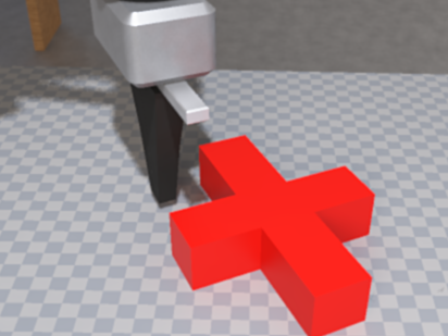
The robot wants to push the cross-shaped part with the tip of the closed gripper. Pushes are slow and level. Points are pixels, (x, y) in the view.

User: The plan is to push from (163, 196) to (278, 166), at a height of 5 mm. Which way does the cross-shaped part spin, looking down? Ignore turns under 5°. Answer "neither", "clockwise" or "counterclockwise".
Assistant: clockwise
